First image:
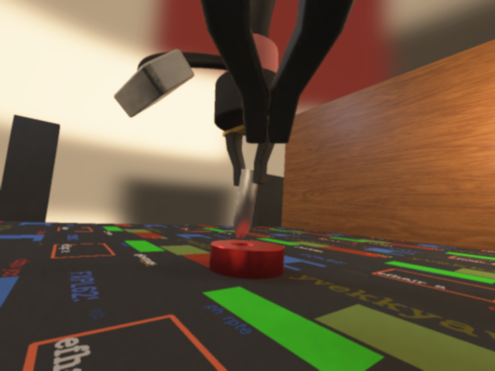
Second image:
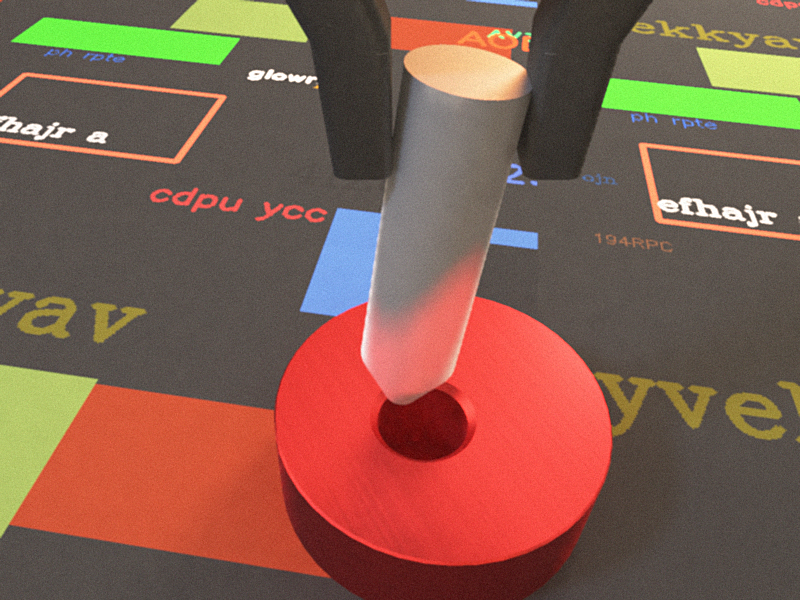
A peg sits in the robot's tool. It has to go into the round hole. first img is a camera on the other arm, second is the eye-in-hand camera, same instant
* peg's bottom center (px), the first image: [239, 237]
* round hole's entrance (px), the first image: [241, 244]
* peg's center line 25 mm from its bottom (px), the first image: [243, 215]
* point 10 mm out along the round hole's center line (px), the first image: [242, 234]
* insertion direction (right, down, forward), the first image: [-0.06, 0.99, -0.11]
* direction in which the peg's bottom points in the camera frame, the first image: [-0.16, 0.98, -0.08]
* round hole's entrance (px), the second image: [423, 417]
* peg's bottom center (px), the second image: [400, 392]
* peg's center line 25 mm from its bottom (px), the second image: [418, 310]
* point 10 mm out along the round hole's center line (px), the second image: [426, 389]
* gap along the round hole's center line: 6 mm
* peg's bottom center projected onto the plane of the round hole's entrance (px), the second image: [399, 409]
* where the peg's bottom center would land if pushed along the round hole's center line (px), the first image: [239, 243]
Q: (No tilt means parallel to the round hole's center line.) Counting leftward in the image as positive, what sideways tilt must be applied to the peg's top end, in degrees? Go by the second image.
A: 5°
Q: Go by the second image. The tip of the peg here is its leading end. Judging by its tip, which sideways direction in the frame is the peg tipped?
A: Left
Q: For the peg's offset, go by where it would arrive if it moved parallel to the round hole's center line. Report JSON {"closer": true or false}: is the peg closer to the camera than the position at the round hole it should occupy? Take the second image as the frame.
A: {"closer": false}
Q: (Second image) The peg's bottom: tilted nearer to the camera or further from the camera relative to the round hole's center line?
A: nearer
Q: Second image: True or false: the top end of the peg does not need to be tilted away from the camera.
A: True
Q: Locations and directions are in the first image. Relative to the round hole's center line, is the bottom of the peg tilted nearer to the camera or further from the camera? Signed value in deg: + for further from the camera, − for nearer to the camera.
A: 2
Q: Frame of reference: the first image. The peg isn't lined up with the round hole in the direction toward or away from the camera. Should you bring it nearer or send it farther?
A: Nearer
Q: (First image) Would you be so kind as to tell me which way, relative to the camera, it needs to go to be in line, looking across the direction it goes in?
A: Toward the camera
